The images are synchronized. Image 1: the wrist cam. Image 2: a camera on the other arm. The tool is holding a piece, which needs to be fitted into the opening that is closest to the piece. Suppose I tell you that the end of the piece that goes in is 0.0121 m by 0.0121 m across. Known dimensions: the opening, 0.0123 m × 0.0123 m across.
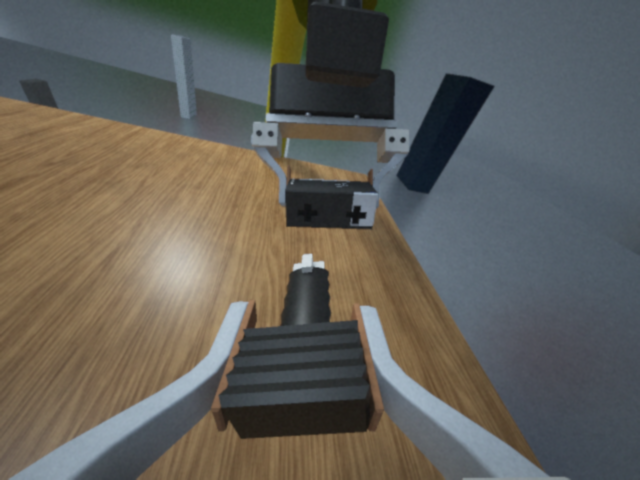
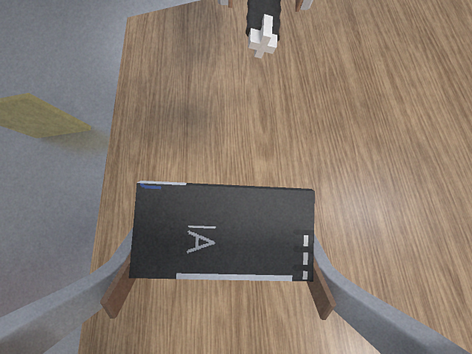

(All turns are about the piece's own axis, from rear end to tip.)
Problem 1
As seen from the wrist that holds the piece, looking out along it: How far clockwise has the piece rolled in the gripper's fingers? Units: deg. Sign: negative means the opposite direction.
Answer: -11
